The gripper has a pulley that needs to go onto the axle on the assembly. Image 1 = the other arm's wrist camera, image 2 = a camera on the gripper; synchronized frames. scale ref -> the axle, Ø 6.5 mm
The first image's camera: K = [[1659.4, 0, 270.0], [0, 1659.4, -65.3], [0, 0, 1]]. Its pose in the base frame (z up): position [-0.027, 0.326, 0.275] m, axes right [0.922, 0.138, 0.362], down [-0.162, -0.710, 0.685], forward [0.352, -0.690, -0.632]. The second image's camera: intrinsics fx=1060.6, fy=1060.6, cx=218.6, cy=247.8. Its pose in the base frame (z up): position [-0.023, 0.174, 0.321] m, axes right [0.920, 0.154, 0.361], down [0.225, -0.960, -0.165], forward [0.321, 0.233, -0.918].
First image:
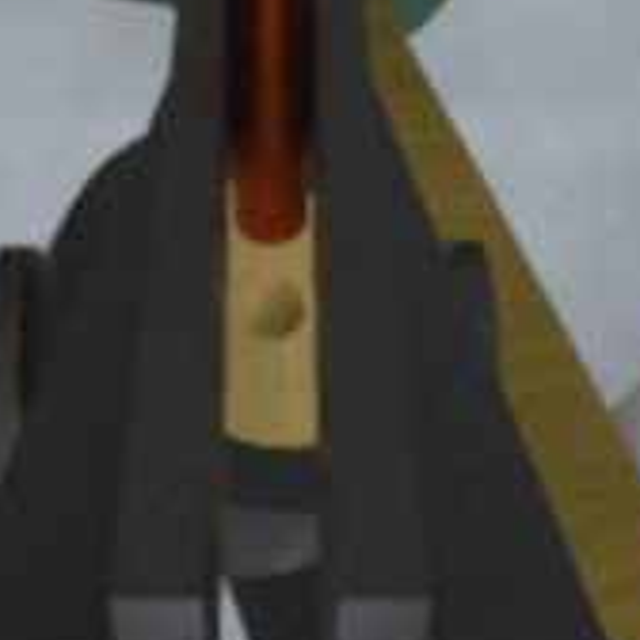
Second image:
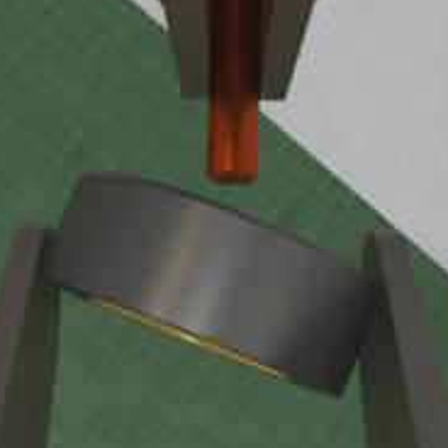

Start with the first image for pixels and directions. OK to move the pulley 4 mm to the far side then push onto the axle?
Not yet. Swing the pulley's back end 20.9° right and 2.7° to the near side, pivoting on its leading end. Then make that move, and slide it straight on.
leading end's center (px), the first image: (267,303)
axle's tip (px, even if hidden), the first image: (270,216)
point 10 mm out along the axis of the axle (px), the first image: (270,278)
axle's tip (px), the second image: (232,180)
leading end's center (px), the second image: (230,234)
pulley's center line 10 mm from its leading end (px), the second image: (198,312)
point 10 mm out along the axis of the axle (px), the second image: (231,260)
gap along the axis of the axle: 8 mm
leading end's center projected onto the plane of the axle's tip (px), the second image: (231,172)
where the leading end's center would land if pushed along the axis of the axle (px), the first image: (267,256)
